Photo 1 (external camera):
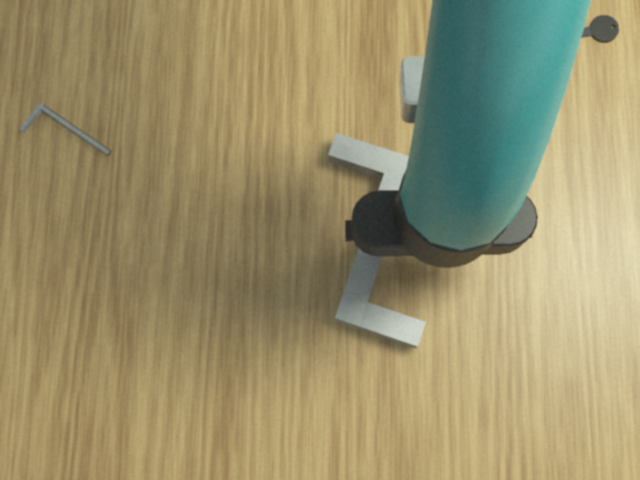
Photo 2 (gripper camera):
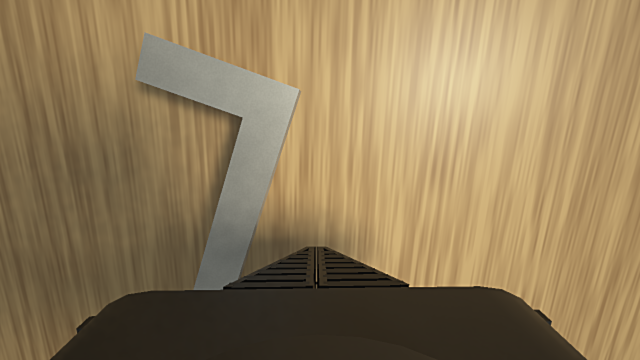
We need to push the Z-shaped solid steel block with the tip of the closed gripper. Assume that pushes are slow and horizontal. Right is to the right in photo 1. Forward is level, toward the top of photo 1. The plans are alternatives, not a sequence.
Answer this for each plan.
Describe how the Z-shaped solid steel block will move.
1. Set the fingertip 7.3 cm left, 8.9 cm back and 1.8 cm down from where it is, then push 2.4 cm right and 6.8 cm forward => It slides along with almost no turn.
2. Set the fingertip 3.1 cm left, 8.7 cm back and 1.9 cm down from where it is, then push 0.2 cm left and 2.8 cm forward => It slides along with almost no turn.
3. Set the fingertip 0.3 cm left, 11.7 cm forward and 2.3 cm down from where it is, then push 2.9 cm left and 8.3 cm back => It slides along with almost no turn.
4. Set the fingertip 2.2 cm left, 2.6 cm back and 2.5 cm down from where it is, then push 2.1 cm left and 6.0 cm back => It slides, and turns clockwise by about 10° (seen from above).
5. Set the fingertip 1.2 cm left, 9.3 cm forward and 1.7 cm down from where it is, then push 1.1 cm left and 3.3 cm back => It slides along with almost no turn.
